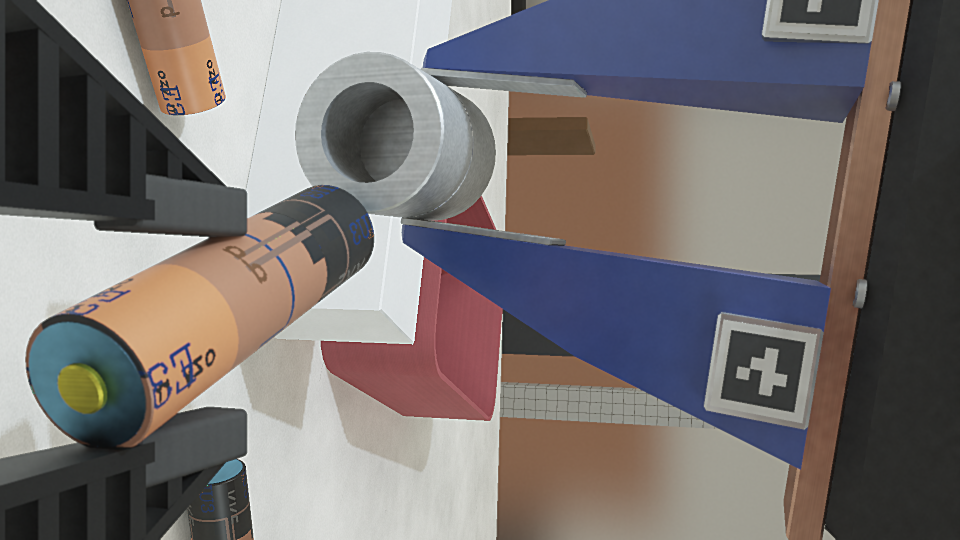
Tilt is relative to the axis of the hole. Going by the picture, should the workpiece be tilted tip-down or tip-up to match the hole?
tip-down
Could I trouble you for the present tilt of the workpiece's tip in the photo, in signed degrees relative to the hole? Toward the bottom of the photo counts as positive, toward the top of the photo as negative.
-18°
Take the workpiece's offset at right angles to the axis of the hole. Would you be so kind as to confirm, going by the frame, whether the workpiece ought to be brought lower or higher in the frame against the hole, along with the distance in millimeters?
Higher, 19.6 mm
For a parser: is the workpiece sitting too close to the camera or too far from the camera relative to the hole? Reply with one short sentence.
It is too far from the camera.
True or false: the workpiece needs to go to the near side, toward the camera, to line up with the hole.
True
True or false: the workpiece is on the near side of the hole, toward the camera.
False
